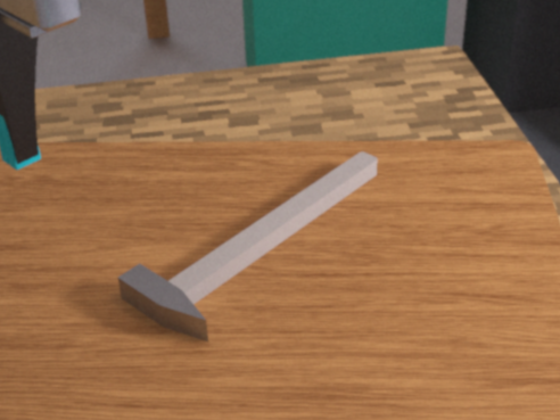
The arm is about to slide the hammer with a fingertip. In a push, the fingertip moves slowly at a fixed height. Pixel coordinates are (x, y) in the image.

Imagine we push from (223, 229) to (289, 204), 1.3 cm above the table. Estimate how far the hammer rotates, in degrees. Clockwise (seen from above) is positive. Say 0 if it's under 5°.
0
